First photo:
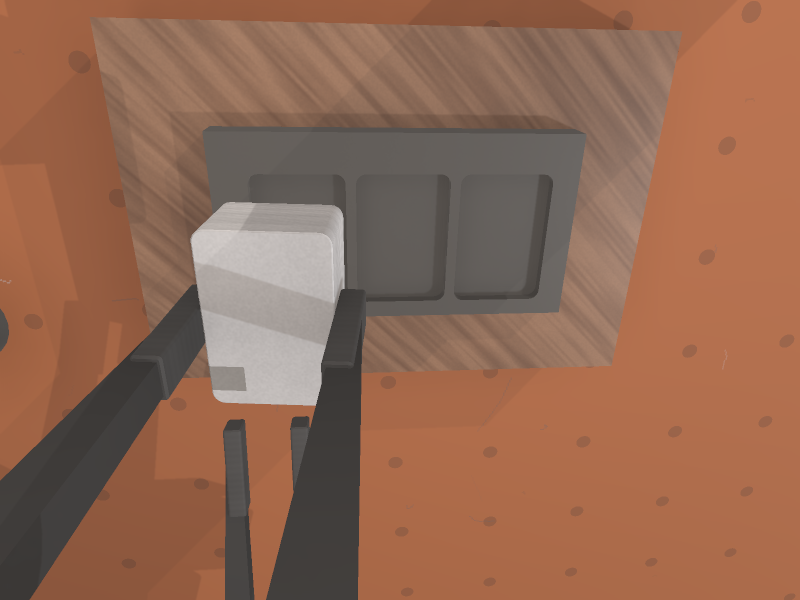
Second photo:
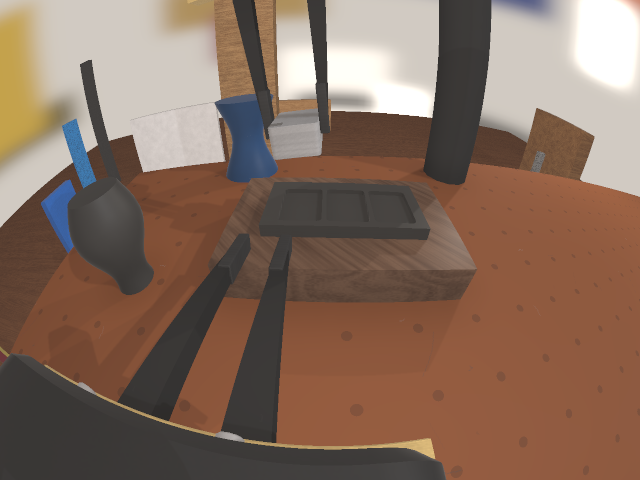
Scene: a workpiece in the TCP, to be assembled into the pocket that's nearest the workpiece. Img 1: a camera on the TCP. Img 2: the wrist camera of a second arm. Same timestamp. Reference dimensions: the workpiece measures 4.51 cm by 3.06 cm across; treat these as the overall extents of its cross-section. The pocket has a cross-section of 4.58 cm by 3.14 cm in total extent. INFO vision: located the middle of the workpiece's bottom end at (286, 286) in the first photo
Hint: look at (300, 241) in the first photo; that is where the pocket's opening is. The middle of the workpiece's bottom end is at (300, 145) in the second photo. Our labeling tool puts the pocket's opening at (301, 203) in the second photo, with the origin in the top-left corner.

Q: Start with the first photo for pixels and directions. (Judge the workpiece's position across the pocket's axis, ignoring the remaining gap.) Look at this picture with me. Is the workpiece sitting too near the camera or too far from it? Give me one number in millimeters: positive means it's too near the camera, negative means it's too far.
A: +4 mm
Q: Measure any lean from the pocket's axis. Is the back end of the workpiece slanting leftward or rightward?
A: It slants leftward.
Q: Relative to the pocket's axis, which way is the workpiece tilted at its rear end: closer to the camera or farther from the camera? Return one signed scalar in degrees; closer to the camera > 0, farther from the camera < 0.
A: -2
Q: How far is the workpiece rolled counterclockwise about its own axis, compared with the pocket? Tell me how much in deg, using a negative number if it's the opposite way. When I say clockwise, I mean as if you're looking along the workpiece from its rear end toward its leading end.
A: 0
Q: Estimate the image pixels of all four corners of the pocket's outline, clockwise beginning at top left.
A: (246, 174), (345, 174), (348, 302), (258, 303)
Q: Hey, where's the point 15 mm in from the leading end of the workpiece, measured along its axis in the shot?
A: (274, 312)
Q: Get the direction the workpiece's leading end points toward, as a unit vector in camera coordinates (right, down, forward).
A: [0.02, -0.44, 0.90]
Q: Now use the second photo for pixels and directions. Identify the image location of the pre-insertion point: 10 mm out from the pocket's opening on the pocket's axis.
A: (301, 192)
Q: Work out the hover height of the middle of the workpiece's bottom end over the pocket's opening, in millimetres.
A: 45
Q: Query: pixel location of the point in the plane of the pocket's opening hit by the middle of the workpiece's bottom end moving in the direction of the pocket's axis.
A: (302, 200)
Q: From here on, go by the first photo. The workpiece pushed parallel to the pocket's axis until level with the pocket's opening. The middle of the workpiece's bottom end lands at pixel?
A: (299, 231)
